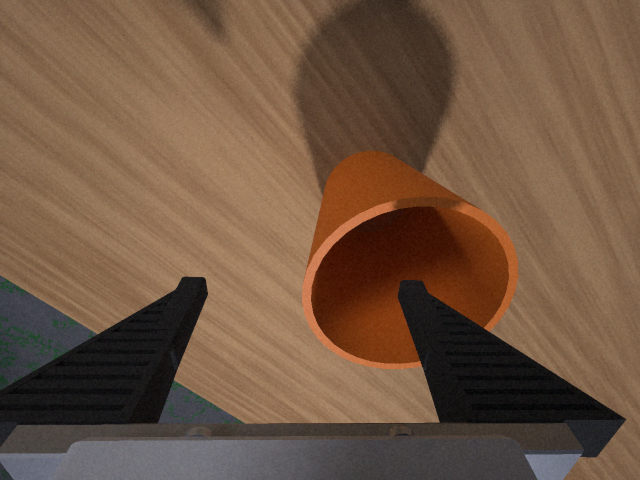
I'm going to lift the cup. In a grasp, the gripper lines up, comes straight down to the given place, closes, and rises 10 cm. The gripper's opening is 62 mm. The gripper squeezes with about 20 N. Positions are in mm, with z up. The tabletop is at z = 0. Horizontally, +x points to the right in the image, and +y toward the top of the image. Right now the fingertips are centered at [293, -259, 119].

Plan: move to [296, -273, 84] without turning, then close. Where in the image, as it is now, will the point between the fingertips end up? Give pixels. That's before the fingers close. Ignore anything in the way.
[310, 262]

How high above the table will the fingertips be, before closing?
84 mm

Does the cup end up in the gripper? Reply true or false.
true
